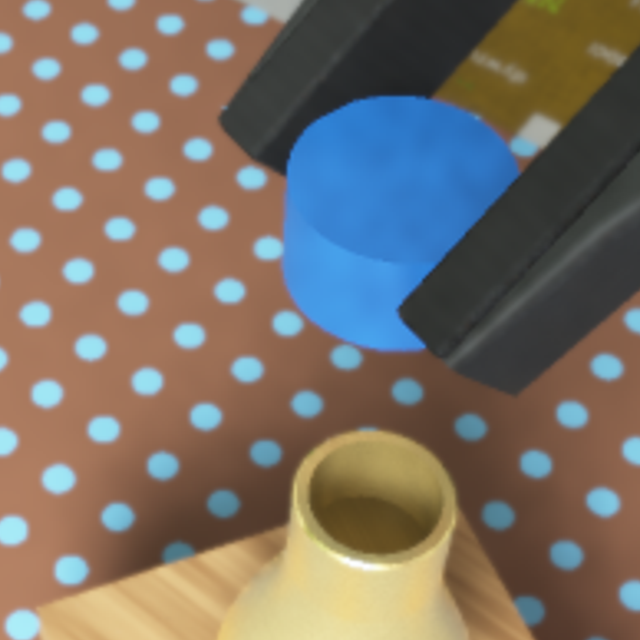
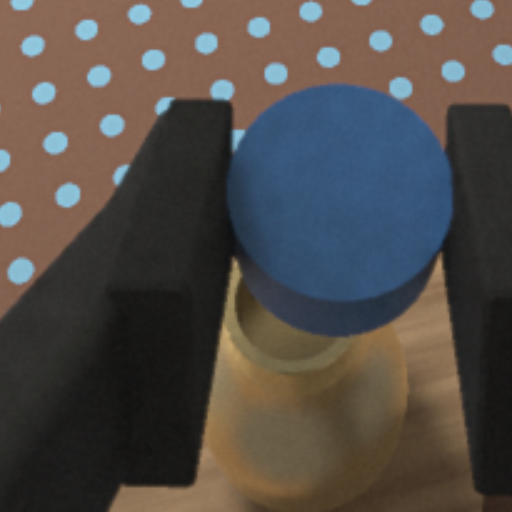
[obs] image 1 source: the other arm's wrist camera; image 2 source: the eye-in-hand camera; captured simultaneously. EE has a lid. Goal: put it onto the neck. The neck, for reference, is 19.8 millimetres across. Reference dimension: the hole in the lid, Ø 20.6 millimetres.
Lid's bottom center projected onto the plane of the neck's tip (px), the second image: (335, 318)
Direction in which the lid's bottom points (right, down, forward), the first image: [0.04, 0.62, 0.78]

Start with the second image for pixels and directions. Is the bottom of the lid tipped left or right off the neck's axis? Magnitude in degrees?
Left, 2°
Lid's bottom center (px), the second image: (335, 231)
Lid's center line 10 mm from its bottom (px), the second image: (339, 199)

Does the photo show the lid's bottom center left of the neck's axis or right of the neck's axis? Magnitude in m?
Right, 0.006 m

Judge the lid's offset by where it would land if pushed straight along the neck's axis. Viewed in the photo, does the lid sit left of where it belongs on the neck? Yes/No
No
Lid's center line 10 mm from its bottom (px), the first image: (399, 201)
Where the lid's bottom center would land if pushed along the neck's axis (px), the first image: (361, 452)

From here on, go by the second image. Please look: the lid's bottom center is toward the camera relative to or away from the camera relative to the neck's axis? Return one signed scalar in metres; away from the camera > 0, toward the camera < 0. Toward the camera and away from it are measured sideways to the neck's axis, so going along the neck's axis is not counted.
-0.003

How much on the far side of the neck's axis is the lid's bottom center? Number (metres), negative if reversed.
-0.003
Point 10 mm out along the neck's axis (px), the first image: (383, 450)
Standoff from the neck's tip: 0.036 m
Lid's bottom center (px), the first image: (391, 266)
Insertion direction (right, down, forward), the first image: [0.03, 0.60, 0.80]
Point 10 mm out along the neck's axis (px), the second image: (290, 278)
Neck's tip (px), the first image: (375, 496)
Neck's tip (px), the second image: (292, 300)
